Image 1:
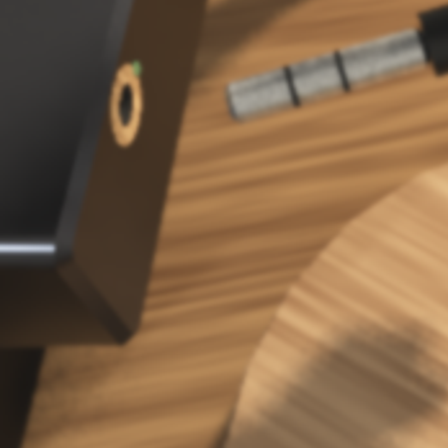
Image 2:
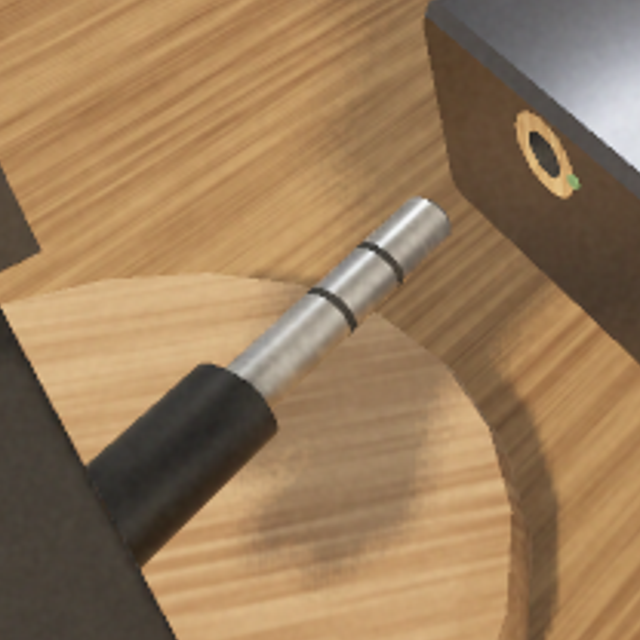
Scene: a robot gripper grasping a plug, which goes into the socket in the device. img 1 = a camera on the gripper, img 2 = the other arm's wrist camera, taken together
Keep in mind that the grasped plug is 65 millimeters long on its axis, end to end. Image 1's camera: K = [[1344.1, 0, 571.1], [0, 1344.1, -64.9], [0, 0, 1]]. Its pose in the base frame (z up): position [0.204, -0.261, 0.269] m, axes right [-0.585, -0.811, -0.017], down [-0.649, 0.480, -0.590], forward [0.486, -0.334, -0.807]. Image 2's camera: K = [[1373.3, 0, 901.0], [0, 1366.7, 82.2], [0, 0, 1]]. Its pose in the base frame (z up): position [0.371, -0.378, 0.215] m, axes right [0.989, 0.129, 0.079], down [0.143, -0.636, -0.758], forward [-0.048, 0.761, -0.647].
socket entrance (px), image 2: [544, 154]
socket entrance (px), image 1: [126, 104]
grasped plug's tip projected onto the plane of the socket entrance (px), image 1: [126, 104]
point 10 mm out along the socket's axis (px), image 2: [472, 193]
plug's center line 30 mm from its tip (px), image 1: [426, 45]
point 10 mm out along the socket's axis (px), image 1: [194, 105]
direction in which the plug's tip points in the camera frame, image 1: [-0.95, 0.28, -0.17]
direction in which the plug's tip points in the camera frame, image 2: [0.41, -0.56, 0.72]

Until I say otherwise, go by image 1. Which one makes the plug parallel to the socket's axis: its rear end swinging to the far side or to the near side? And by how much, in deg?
near side, 9°

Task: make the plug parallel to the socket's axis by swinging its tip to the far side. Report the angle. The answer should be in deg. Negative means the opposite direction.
9
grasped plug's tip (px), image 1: [229, 105]
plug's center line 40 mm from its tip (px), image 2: [155, 476]

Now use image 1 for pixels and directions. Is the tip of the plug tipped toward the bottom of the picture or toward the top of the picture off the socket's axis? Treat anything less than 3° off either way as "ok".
down

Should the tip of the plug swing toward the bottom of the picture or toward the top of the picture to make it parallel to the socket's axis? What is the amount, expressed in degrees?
up, 17°
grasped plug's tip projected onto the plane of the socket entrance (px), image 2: [544, 154]
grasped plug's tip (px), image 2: [433, 213]
